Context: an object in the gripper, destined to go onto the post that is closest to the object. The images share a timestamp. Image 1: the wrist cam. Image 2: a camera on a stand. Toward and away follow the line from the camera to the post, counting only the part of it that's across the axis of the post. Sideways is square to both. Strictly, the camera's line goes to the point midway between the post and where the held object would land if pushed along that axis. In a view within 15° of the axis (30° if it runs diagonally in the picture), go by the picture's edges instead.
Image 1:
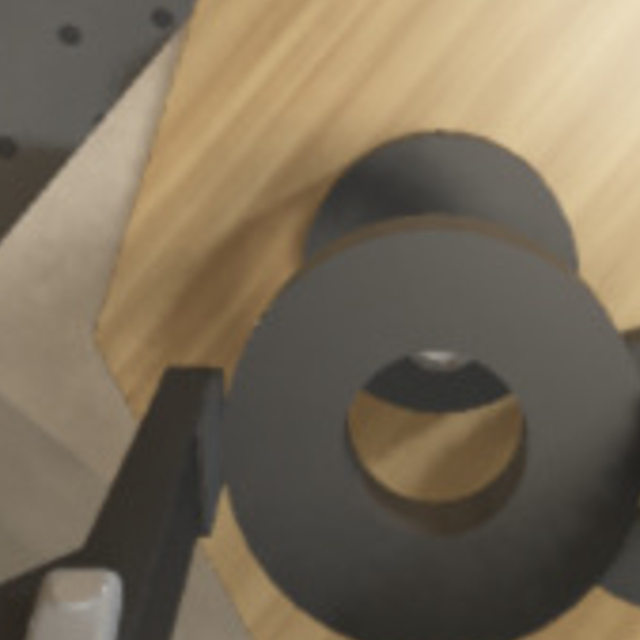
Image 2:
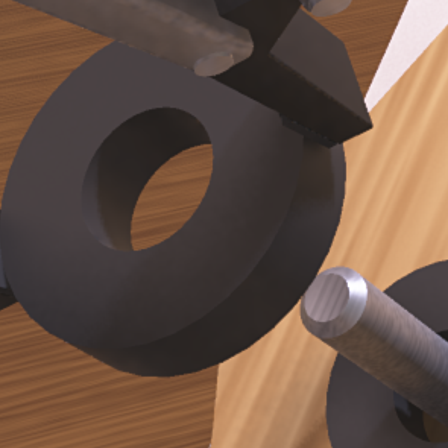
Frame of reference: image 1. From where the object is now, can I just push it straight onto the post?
Yes. It's lined up and straight, so guide it straight on.
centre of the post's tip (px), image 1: (441, 333)
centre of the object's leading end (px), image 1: (435, 414)
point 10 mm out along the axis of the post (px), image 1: (441, 349)
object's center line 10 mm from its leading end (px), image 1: (435, 439)
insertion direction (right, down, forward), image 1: [0.00, -0.01, 1.00]
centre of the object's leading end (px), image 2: (194, 212)
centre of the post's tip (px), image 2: (326, 297)
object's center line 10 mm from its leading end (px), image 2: (154, 184)
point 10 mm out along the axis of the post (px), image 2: (295, 274)
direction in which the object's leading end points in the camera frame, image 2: [0.43, 0.35, 0.83]
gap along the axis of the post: 37 mm
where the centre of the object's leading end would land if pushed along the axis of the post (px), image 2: (323, 306)
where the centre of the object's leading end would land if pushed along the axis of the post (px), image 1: (435, 341)
